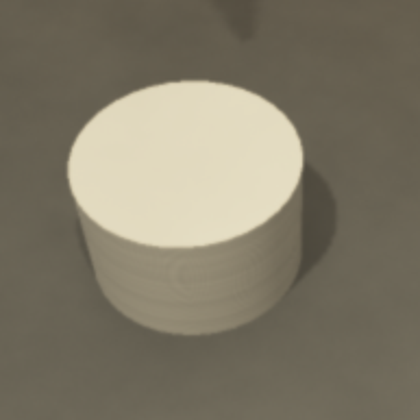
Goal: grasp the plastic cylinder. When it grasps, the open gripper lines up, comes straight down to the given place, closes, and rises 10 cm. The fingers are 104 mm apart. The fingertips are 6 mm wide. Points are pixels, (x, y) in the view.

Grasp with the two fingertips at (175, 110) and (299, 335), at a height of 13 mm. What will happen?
It's held firmly, and lifts cleanly.
